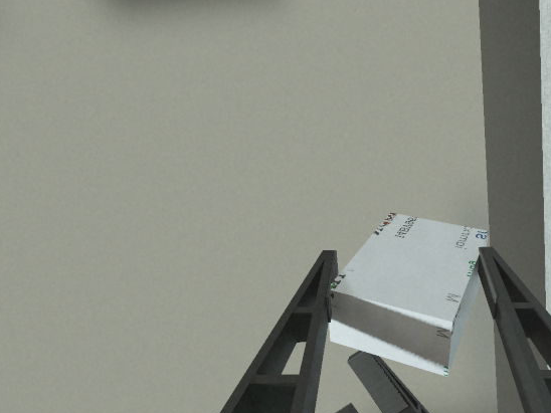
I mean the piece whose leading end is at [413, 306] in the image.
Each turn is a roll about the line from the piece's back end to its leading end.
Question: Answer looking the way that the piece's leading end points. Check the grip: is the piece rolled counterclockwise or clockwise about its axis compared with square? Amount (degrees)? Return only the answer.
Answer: clockwise, 22 deg
